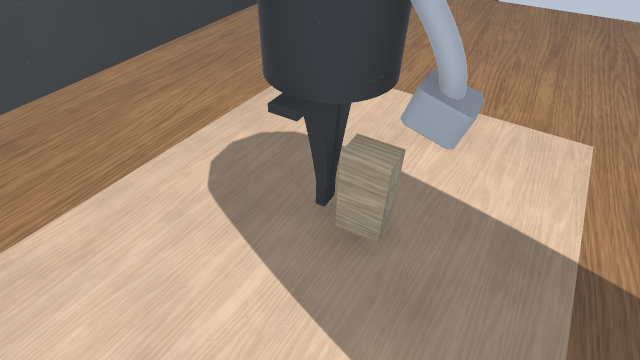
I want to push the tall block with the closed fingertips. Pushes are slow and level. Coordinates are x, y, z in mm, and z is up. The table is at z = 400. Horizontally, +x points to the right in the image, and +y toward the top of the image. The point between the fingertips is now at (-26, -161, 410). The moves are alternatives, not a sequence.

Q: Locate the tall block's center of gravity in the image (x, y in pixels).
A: (367, 190)

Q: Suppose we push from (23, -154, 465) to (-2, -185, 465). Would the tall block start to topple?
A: Yes.

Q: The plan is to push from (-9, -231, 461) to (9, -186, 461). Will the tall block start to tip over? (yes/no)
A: yes

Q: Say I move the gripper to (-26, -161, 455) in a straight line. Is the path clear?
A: Yes.

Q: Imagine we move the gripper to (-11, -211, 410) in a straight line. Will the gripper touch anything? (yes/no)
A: yes
